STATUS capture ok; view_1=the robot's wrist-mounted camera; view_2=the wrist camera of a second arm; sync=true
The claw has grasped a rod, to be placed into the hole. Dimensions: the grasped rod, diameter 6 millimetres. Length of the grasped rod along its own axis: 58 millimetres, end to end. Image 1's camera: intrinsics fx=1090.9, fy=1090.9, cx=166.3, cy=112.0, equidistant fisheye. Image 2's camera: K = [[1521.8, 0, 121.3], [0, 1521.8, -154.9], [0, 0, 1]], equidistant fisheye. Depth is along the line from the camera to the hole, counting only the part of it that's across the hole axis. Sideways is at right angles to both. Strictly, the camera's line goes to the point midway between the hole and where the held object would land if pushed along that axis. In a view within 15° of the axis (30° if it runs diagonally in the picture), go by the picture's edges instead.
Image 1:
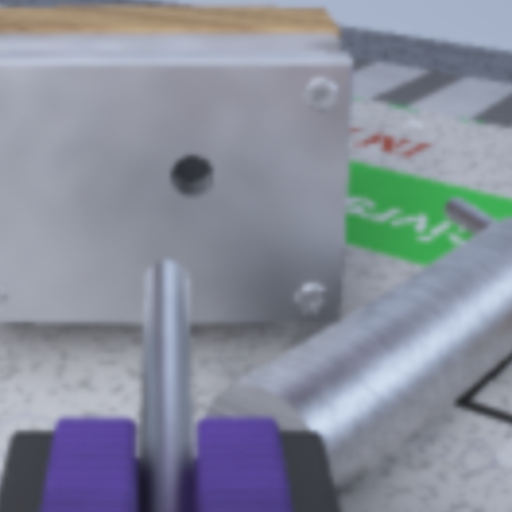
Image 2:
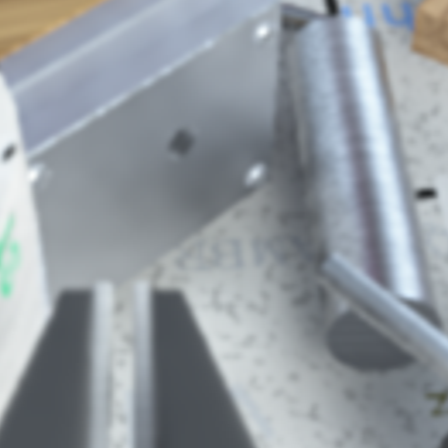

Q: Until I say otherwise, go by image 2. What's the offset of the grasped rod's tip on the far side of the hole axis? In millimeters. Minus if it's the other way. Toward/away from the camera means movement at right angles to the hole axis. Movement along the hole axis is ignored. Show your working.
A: Image 2: leading end at (327, 267), hole at (182, 142)
Image 1: leading end at (167, 279), hole at (192, 175)
Let g be the gap along the axis, d the offset away from image 2's camera, and s the offset downward in image 2
s ≈ 4.0 mm
In image 2 it looks 33.6 mm out along the axis: 0.85 g + 0.52 d = 33.6
In image 1 it looks 13.9 mm out along the axis: 0.33 g + 0.79 d + 0.52 s = 13.9
Solving: g = 40.8 mm, d = -2.1 mm
So: -2.1

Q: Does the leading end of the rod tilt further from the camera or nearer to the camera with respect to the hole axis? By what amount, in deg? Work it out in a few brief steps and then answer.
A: Leading end at (327, 267)
20 mm back along its center line: (413, 334)
If it were straight, that would be at (415, 326)
The difference has a component of 3.2 px further from the camera
At about 1.99 px/mm, that's 3.2 / 1.99 = 1.6 mm
Its tail end leans asin(1.6 / 20) = 5° that way, so its leading end points nearer to the camera
So: 5° nearer

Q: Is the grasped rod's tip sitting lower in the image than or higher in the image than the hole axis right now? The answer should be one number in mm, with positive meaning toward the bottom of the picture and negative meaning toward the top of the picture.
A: 4.0
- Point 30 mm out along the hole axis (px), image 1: (197, 244)
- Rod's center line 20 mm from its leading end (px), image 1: (167, 363)
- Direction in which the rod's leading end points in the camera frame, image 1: [0.00, -0.37, 0.93]
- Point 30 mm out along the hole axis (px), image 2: (299, 221)
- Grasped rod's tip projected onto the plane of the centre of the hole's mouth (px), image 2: (165, 156)
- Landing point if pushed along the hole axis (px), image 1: (167, 180)
